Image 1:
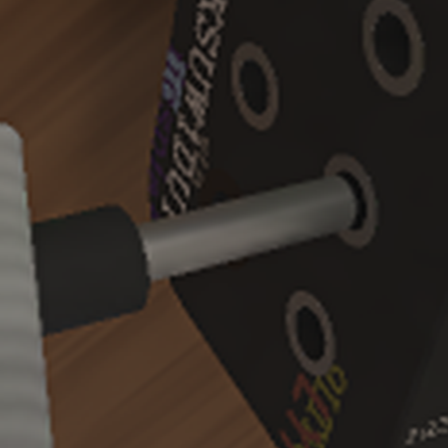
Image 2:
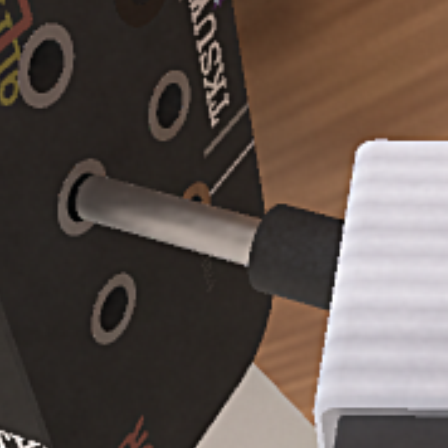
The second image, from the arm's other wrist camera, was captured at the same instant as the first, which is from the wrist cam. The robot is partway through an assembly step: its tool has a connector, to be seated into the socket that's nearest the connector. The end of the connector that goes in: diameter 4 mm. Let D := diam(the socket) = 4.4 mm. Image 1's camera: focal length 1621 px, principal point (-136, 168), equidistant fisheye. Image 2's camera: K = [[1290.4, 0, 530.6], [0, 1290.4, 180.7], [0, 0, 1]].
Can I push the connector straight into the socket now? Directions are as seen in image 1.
Yes. It's lined up and straight, so slide it straight in.
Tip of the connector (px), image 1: (346, 200)
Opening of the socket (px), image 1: (349, 200)
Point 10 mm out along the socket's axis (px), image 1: (230, 231)
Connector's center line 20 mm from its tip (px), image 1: (97, 264)
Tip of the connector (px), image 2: (85, 195)
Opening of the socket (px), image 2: (82, 197)
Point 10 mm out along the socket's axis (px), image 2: (184, 225)
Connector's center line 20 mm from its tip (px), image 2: (292, 253)
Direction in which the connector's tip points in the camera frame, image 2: [-0.94, -0.23, 0.25]
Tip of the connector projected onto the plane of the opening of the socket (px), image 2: (83, 195)
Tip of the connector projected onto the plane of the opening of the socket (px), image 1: (348, 200)
